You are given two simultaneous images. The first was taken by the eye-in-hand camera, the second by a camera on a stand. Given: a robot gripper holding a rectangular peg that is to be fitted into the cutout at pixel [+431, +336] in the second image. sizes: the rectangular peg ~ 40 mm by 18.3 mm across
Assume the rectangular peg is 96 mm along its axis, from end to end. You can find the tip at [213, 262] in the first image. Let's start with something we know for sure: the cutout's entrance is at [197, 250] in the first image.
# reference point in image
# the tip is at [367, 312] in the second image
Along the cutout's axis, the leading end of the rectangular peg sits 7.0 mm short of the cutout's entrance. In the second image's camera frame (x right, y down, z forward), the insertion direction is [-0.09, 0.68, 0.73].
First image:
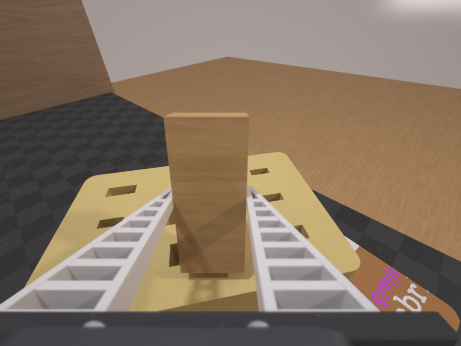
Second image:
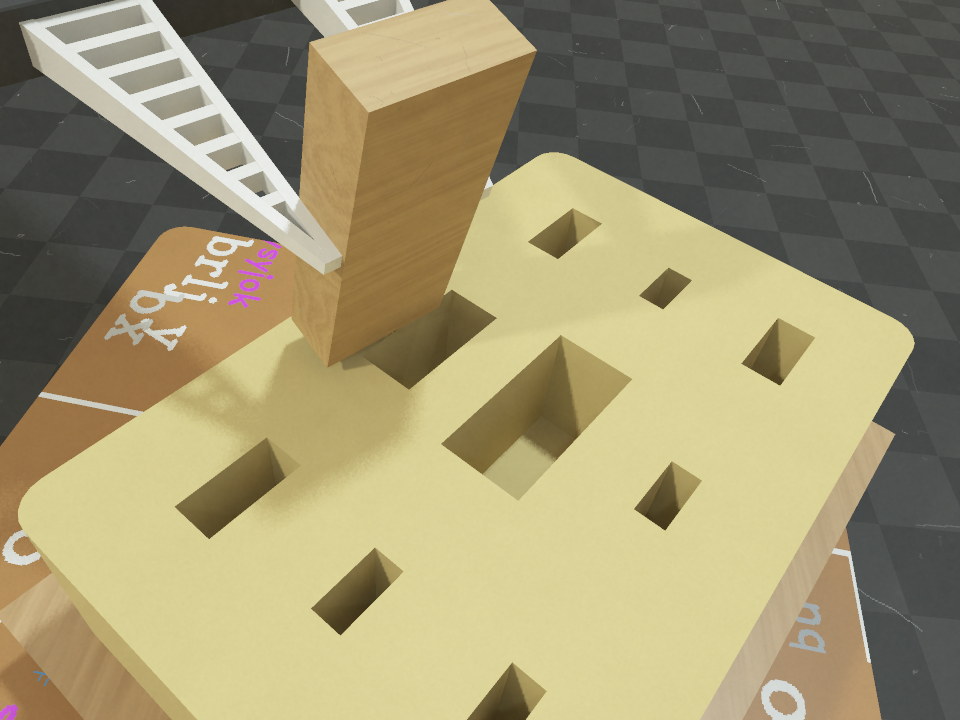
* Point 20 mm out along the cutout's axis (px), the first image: [193, 233]
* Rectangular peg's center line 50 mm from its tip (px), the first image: [211, 195]
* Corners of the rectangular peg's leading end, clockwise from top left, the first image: [186, 252], [242, 252], [244, 273], [180, 273]
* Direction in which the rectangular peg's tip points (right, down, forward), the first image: [0.00, 0.93, 0.37]
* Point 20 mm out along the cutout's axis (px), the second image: [435, 287]
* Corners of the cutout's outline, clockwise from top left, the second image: [361, 356], [451, 289], [497, 318], [409, 389]
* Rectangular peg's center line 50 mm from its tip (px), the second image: [392, 203]
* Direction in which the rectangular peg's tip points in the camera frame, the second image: [-0.25, 0.47, 0.85]
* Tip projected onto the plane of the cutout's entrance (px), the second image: [368, 329]
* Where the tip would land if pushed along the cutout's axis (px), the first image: [214, 267]
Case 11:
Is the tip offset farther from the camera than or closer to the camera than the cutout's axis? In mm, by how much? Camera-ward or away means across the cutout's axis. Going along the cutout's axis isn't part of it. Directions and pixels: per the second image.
Farther, 2.3 mm
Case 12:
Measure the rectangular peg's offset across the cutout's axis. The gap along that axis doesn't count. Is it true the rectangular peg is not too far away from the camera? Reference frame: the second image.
No
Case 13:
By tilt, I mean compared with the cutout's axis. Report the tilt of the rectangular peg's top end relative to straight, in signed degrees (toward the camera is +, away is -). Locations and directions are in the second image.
+14.2°
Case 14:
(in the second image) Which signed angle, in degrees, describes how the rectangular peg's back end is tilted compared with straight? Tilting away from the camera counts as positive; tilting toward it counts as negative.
-14.2°
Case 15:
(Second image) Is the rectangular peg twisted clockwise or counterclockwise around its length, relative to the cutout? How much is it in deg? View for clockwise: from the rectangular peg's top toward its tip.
Clockwise, 9.7°
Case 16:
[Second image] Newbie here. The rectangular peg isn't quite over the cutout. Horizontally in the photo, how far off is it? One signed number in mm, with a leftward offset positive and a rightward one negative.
+19.1 mm
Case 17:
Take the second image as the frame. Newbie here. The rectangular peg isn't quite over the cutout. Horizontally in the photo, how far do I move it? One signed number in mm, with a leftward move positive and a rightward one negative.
-19.1 mm
